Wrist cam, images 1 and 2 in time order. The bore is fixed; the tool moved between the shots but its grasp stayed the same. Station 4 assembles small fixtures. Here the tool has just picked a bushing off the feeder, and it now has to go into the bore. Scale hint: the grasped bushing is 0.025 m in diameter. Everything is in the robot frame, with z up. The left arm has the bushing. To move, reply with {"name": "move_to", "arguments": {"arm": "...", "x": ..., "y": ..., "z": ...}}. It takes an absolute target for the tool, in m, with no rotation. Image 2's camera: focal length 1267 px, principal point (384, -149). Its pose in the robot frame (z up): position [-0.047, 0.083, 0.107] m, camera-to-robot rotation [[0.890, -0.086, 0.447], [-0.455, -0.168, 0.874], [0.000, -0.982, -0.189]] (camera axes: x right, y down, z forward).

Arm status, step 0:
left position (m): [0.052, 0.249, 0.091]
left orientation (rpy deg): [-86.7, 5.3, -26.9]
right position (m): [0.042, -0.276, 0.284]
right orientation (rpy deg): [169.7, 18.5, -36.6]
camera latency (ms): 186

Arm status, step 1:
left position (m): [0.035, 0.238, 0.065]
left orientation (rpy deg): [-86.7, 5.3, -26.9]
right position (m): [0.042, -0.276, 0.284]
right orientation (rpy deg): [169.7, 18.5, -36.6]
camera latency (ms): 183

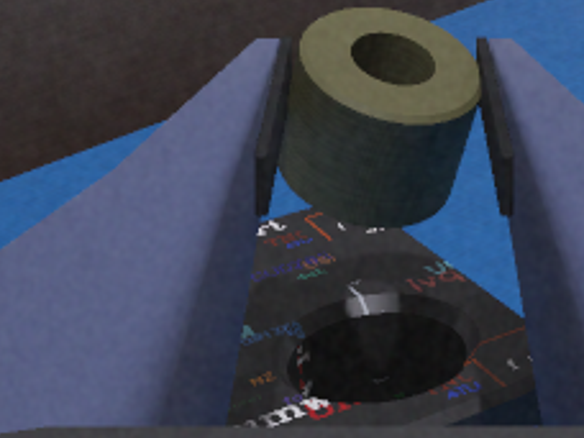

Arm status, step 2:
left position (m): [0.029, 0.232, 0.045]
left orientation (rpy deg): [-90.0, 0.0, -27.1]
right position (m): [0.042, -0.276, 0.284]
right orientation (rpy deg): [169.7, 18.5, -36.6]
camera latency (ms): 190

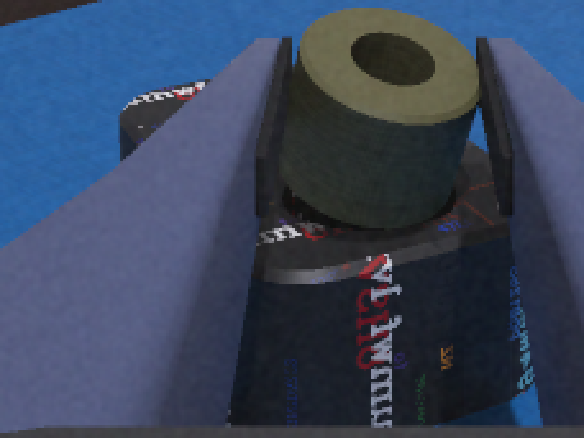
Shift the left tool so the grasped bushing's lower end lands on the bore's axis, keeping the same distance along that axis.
{"name": "move_to", "arguments": {"arm": "left", "x": 0.033, "y": 0.238, "z": 0.045}}
